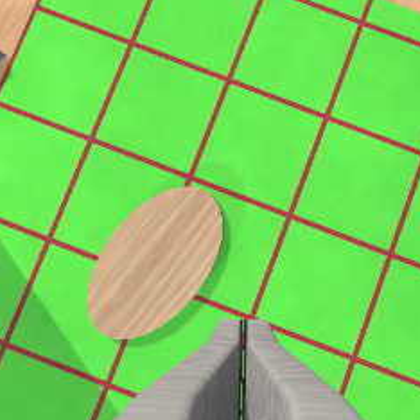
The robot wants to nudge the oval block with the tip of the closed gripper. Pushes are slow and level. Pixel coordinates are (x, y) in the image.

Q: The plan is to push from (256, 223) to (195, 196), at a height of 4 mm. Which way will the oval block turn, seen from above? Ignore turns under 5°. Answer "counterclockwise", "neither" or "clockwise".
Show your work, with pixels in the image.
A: In the image, it goes mostly left.
The center of mass is at (157, 260).
The push's line passes above the center of mass.
Pushing left, above the center of mass, turns it counterclockwise.
Answer: counterclockwise
